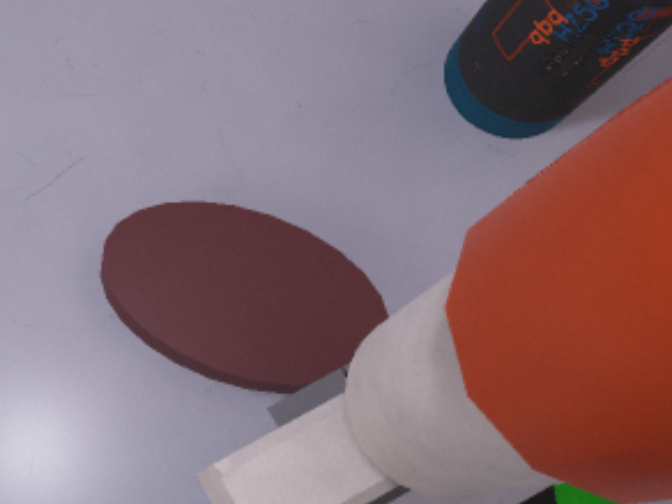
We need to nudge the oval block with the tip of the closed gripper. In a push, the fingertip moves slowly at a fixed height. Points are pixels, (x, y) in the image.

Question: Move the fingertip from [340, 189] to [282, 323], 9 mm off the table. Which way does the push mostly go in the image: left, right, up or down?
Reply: down

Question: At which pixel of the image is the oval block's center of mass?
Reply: [240, 297]

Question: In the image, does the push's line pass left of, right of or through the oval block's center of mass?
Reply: Right of it

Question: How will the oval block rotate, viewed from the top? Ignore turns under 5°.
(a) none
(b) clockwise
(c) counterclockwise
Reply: b
